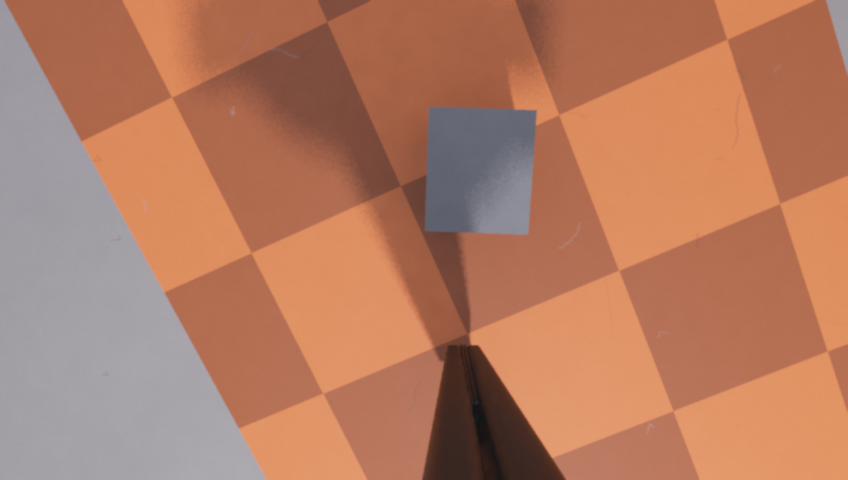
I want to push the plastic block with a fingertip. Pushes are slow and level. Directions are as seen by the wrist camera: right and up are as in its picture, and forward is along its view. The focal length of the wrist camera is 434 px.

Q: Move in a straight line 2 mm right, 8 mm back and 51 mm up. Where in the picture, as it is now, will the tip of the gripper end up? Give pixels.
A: (471, 212)

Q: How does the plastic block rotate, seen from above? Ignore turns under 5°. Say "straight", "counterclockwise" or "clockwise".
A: straight
